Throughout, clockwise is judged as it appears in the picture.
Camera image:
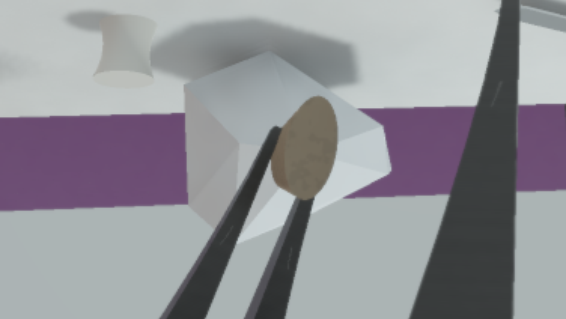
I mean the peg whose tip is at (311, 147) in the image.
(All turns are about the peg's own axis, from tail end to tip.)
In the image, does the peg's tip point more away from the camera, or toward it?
Toward
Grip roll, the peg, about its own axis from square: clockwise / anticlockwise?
Anticlockwise
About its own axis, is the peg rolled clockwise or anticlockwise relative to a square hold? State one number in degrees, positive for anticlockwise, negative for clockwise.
14
